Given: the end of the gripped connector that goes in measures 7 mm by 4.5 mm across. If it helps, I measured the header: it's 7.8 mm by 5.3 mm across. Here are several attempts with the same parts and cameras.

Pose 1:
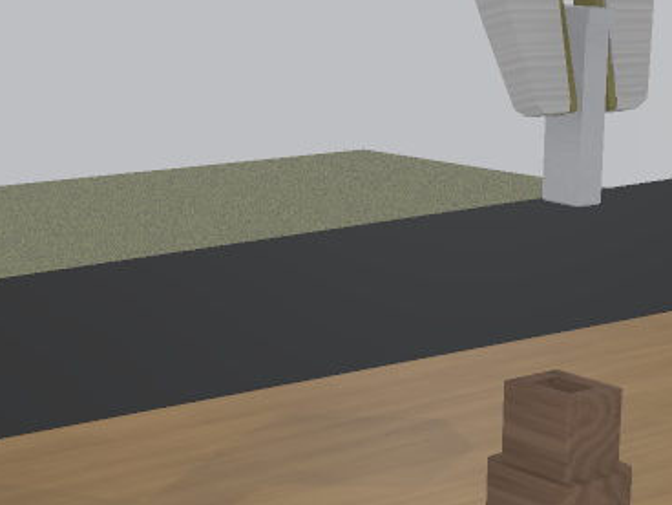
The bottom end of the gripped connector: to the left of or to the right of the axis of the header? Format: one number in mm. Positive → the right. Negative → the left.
0.0
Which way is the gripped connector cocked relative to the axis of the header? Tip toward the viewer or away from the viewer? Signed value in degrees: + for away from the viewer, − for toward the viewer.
0
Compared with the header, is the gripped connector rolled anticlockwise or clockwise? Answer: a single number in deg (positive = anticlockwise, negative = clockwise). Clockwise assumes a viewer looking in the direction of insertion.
0

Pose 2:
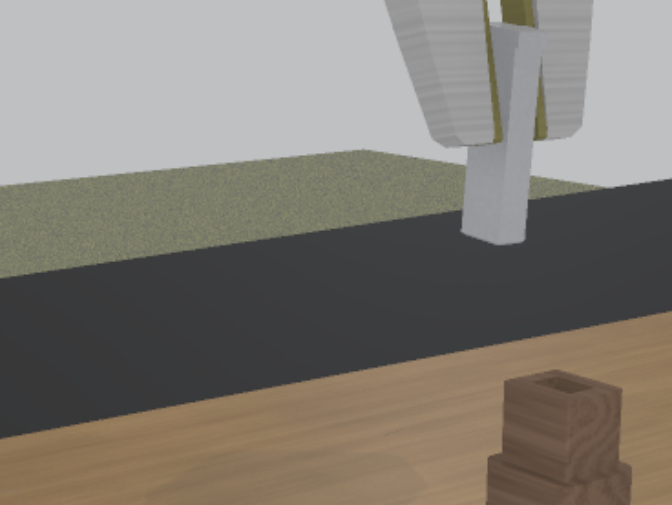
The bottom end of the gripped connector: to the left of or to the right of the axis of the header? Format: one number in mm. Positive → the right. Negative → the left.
-10.3
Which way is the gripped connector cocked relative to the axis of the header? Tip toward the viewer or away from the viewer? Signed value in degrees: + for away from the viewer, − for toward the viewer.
+3
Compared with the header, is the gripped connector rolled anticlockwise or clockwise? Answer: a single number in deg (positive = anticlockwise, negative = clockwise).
0

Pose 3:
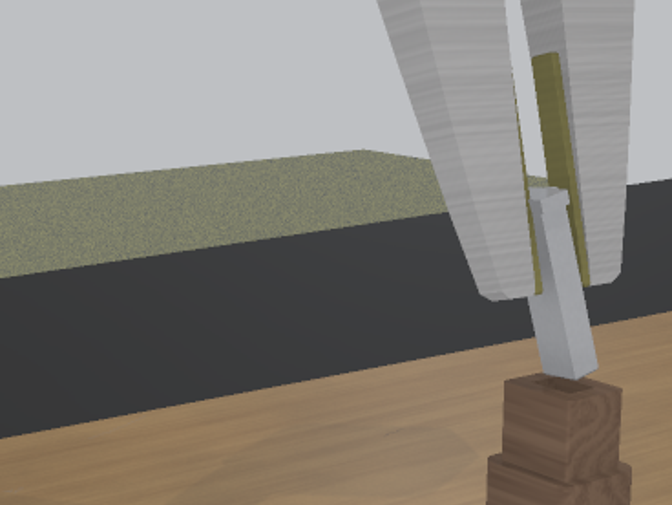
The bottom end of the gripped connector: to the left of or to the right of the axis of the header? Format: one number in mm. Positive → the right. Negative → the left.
+1.1
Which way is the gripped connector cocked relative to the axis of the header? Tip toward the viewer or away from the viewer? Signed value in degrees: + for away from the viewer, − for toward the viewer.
+5
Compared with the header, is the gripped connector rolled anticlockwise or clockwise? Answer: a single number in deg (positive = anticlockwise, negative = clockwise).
-4
